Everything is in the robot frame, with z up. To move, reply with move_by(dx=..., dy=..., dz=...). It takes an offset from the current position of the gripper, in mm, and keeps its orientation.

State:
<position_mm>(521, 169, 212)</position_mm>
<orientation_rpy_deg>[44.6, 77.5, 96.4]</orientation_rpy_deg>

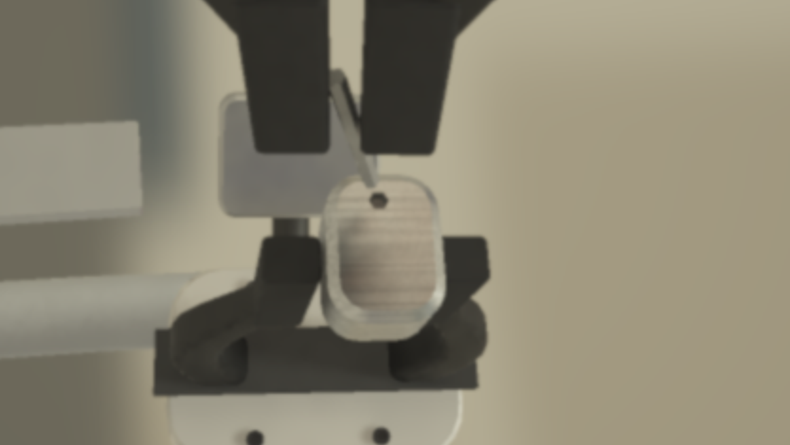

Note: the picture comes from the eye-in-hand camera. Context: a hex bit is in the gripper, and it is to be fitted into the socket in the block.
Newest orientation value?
[44.6, 77.5, 96.4]
